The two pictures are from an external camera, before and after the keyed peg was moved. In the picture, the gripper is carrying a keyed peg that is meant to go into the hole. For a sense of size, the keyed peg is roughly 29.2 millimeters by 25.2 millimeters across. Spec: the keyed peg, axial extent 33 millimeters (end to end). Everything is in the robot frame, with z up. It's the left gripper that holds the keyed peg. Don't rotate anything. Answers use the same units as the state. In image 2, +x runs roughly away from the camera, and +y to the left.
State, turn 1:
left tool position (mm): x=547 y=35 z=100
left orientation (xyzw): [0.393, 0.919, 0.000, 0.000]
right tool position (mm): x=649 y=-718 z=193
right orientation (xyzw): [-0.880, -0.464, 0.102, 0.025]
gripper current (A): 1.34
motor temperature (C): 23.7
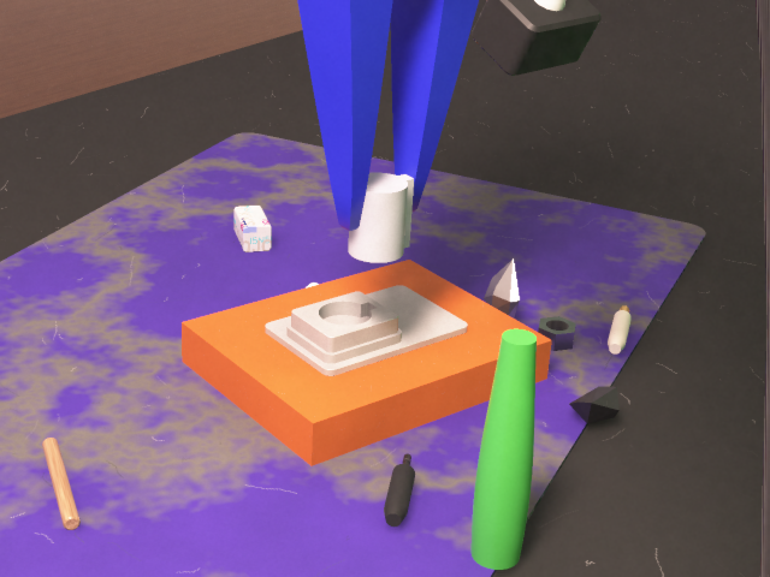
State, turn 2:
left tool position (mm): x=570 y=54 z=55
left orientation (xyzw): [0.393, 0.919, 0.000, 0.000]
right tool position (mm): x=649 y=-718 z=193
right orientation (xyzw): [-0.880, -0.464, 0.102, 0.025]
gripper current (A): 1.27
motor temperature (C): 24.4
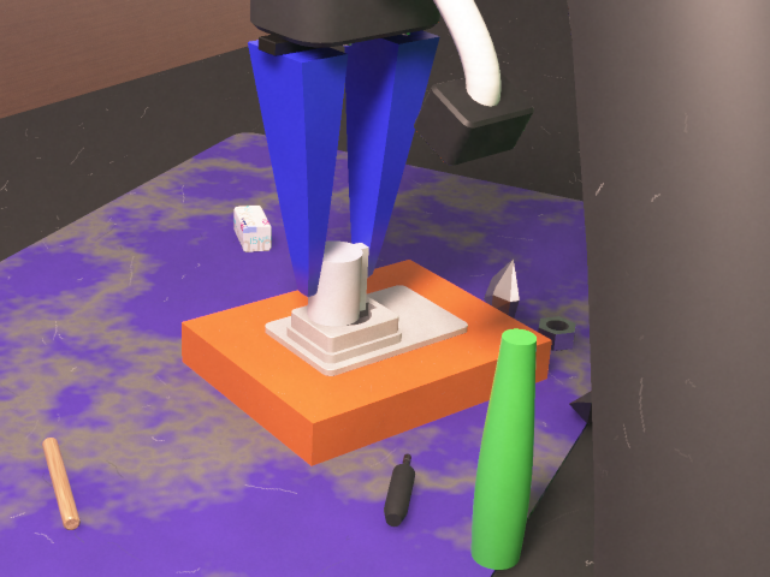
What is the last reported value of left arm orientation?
[0.393, 0.919, 0.000, 0.000]
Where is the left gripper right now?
x=570 y=54 z=55
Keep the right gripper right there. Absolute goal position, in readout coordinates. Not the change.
x=649 y=-718 z=193
